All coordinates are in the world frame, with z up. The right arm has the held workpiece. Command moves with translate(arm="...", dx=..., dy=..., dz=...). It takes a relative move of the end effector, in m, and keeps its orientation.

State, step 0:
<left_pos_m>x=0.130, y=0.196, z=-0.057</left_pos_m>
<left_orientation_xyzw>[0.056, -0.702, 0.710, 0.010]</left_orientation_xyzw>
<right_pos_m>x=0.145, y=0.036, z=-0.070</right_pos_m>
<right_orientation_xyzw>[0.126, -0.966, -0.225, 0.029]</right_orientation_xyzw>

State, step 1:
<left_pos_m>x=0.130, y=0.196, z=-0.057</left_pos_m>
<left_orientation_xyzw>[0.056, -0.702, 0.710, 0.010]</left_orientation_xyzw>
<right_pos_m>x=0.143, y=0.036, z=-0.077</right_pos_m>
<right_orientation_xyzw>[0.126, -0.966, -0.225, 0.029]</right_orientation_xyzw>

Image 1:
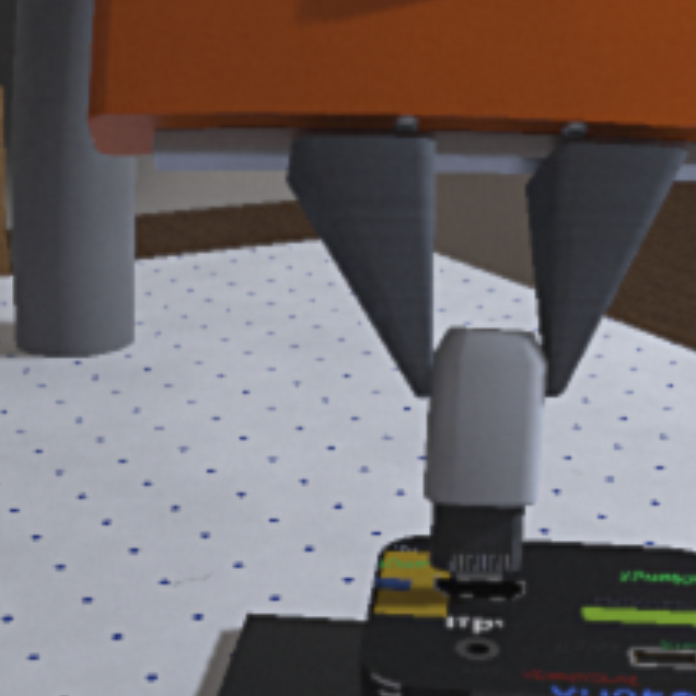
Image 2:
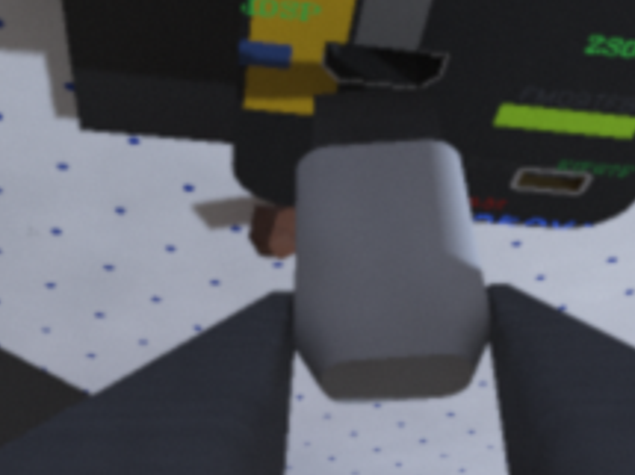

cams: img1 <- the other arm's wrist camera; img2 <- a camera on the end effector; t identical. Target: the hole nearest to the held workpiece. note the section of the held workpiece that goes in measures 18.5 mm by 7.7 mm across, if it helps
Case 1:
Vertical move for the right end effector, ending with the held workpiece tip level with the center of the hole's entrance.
translate(arm="right", dx=0.000, dy=0.000, dz=-0.006)
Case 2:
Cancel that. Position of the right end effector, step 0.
x=0.145, y=0.036, z=-0.070
